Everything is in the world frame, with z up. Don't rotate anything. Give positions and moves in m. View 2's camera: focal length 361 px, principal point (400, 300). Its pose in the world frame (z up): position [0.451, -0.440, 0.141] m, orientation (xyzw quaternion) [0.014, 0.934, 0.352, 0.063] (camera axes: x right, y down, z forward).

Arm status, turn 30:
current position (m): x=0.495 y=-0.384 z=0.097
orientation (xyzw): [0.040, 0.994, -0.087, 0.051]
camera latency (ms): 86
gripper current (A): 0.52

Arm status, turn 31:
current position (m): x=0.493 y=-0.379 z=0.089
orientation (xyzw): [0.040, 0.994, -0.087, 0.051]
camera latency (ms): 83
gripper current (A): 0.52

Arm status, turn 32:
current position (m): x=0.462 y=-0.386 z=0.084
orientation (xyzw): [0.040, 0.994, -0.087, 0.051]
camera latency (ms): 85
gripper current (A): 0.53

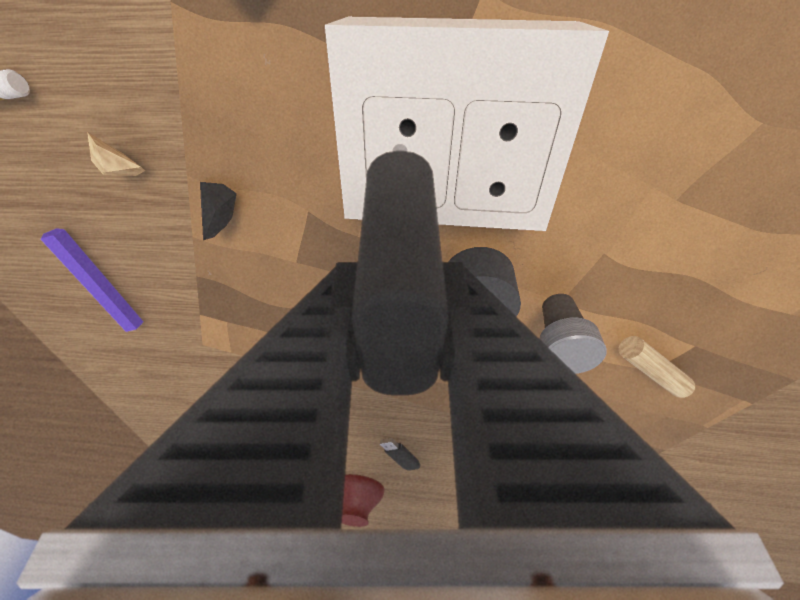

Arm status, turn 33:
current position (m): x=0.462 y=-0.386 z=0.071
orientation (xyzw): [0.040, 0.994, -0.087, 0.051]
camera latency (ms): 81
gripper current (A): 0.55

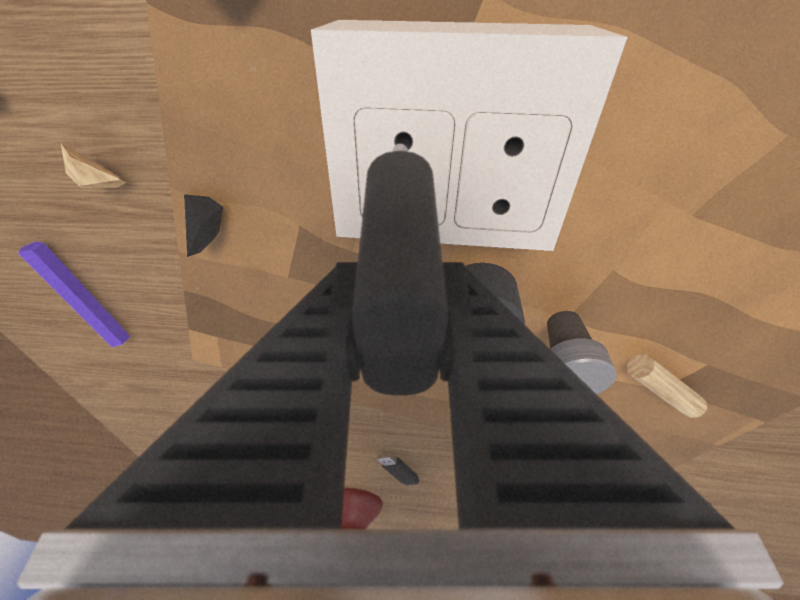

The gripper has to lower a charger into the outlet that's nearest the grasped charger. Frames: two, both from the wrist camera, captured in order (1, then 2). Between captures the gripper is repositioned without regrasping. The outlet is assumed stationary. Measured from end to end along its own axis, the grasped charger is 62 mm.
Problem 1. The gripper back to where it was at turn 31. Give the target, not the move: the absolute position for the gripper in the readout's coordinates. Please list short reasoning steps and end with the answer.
Now at x=0.462 y=-0.386 z=0.071
Move by x=0.031 y=0.007 z=0.018
x: 0.462 + 0.031 = 0.493
y: -0.386 + 0.007 = -0.379
z: 0.071 + 0.018 = 0.089
Answer: x=0.493 y=-0.379 z=0.089
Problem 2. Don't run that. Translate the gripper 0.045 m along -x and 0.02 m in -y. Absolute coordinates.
x=0.417 y=-0.406 z=0.071
